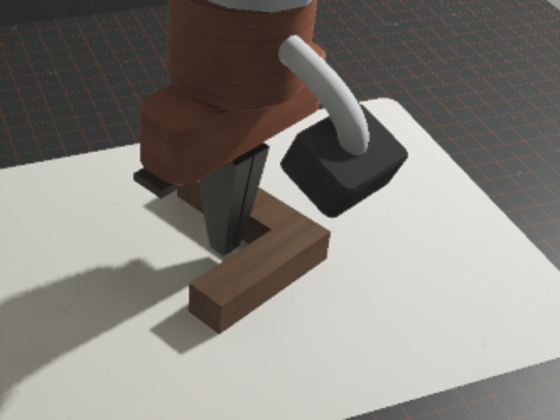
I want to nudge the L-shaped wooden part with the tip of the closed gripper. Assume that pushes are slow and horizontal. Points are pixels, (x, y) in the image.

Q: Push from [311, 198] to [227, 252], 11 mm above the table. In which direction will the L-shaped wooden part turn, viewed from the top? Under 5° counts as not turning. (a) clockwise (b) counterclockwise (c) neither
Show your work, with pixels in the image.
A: In the image, it goes mostly left.
The center of mass is at [248, 238].
The push's line passes through the center of mass.
Pushing left, through the center of mass, slides it with almost no turn.
Answer: c
